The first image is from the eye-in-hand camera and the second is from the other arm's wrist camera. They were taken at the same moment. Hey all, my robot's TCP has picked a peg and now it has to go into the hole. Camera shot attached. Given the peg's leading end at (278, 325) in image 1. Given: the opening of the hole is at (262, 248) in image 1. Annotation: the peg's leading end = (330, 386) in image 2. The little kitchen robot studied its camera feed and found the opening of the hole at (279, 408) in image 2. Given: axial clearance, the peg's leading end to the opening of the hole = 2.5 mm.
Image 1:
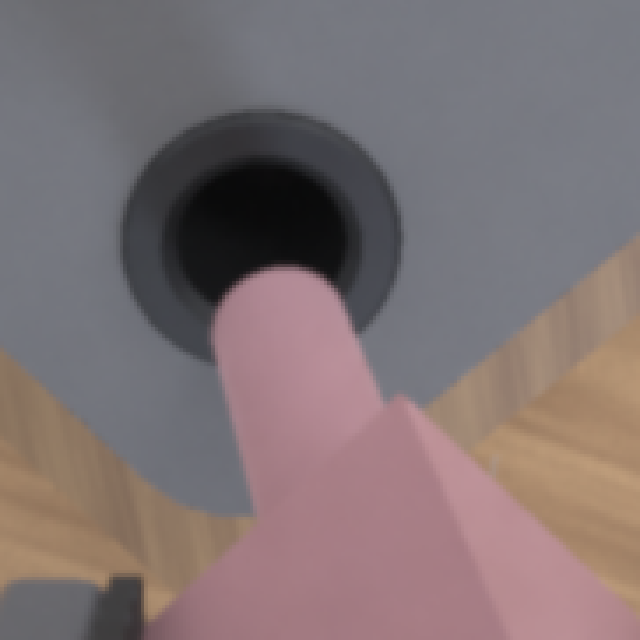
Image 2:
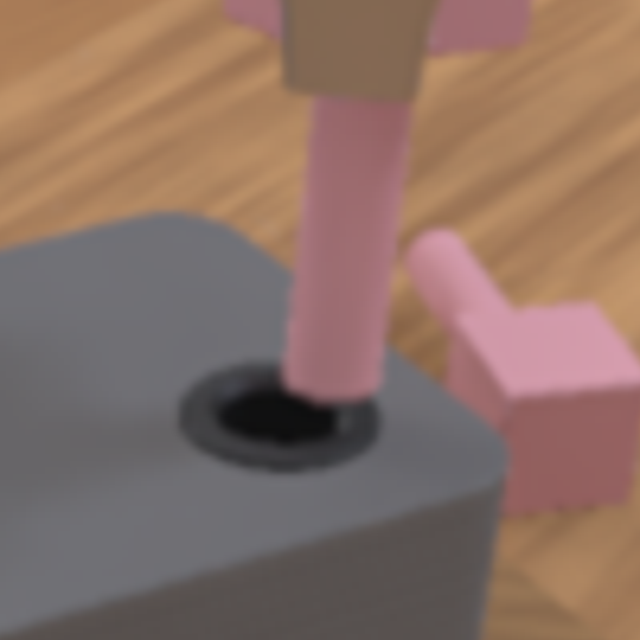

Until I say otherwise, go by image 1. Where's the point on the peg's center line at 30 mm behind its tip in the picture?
(370, 603)
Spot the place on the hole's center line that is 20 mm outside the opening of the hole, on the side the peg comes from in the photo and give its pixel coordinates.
(256, 403)
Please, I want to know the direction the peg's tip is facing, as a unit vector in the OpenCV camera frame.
[-0.24, -0.27, 0.93]
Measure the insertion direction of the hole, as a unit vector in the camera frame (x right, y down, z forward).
[-0.09, -0.28, 0.96]
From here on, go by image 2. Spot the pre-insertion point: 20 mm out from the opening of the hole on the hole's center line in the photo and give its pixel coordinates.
(296, 212)
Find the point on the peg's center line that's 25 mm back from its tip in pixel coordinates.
(361, 117)
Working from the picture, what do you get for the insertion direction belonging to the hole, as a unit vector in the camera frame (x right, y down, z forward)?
[0.04, 0.79, 0.61]
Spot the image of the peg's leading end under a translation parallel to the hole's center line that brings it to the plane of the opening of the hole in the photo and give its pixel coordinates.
(328, 409)
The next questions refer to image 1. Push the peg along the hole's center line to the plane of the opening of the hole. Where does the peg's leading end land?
(278, 307)
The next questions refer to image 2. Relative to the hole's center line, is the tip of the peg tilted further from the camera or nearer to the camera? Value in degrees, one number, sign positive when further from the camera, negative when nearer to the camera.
-9
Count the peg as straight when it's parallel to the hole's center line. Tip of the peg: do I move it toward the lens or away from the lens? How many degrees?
Away from the lens, 9°
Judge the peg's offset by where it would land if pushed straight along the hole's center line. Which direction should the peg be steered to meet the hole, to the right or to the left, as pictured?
It should be steered to the left.
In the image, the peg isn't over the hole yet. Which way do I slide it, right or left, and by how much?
Left, 4.4 mm
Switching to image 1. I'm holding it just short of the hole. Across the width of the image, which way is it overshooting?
To the right.
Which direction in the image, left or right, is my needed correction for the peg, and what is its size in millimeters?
Left, 1.2 mm
